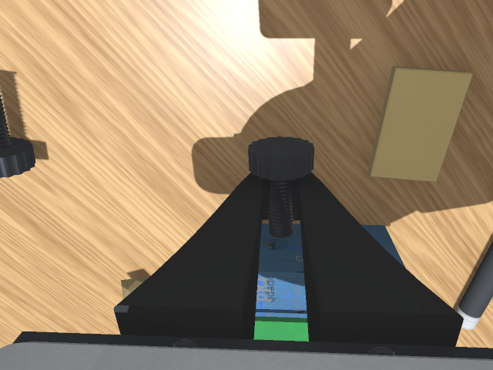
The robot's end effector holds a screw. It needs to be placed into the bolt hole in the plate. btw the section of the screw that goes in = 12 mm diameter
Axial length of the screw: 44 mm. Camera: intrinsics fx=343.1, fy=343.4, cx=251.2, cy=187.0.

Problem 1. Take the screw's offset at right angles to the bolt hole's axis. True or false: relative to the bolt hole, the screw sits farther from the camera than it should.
True
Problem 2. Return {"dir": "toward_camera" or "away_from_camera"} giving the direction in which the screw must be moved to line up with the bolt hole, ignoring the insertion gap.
{"dir": "toward_camera"}
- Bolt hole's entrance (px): [275, 242]
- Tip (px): [281, 232]
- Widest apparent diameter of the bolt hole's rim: 26 px
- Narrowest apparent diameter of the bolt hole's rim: 15 px
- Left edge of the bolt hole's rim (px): [262, 241]
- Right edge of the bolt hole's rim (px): [288, 242]
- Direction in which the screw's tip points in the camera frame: [0.04, 0.90, 0.43]
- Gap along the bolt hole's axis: 4.5 mm
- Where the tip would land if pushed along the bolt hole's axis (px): [280, 239]
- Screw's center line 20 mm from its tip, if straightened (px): [281, 196]
